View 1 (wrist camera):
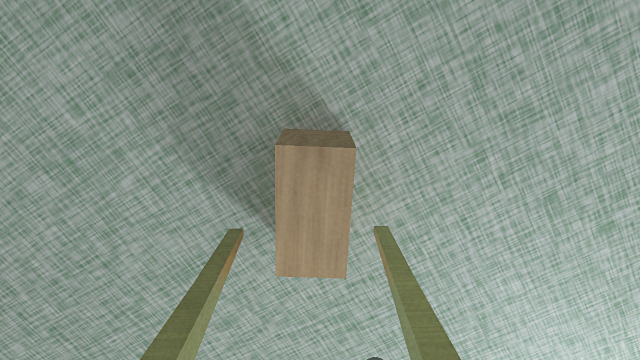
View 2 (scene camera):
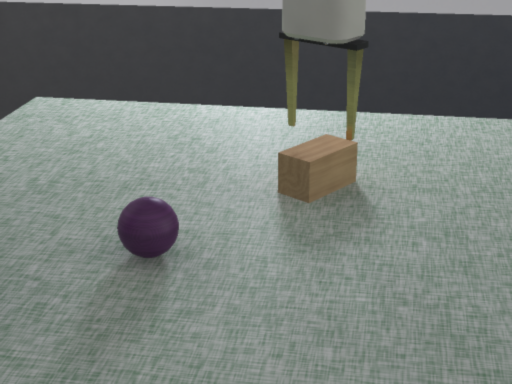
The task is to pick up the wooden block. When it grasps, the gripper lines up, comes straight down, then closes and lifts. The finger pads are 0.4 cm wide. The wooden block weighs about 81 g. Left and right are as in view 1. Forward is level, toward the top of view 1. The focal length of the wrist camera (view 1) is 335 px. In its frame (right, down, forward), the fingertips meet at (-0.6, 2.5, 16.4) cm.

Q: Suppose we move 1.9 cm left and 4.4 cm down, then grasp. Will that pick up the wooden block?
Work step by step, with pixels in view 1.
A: Open fingertips: (227, 196) and (331, 194)
Their height above the table: 1.5 cm
Way in: a finger hits the wooden block at (342, 210).
Answer: No.

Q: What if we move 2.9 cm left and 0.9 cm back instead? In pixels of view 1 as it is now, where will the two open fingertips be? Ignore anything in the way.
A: (187, 248) and (314, 245)

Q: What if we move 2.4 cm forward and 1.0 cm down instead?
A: (244, 178) and (373, 176)
